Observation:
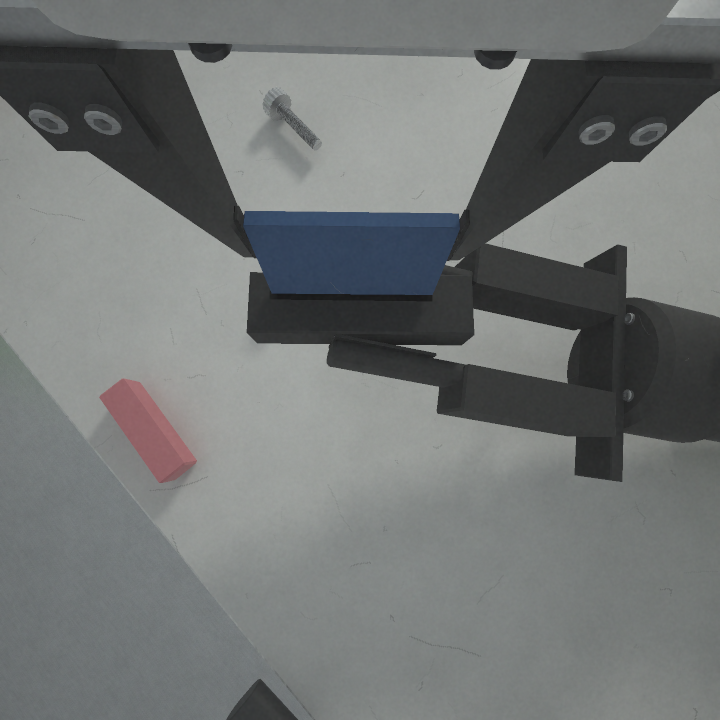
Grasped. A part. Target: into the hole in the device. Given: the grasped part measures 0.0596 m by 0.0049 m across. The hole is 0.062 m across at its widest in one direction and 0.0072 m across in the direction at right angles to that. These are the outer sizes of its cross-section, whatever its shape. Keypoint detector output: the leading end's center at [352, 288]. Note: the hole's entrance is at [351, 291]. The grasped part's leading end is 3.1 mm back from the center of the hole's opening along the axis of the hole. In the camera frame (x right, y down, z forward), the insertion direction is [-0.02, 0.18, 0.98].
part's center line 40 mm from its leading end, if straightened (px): [353, 237]

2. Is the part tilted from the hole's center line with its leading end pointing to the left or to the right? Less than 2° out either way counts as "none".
none

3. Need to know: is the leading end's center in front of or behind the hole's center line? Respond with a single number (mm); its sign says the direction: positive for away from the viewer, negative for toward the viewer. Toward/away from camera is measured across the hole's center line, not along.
0.0
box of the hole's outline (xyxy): [269, 281, 432, 301]
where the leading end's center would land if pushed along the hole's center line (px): [352, 291]

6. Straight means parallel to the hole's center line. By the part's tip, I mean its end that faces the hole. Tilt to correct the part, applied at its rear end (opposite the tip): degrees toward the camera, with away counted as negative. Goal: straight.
7°

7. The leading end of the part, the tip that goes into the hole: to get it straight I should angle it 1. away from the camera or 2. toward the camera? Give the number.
1
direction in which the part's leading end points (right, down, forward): [-0.02, 0.29, 0.96]
